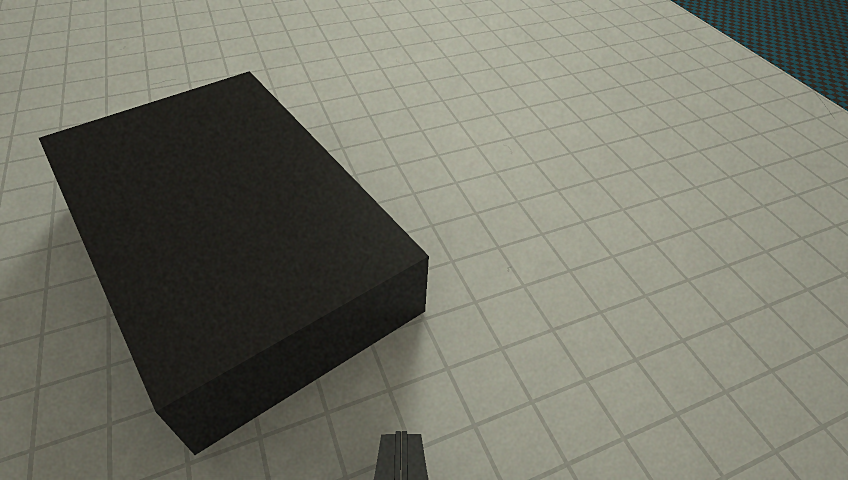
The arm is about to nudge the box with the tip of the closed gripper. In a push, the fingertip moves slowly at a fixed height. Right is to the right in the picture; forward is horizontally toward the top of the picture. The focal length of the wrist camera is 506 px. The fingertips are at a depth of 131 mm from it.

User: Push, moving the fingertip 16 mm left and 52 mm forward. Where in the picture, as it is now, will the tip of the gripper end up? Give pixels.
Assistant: (357, 285)

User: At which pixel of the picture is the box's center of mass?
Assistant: (227, 222)

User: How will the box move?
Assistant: It slides, and turns counterclockwise by about 10° (seen from above).
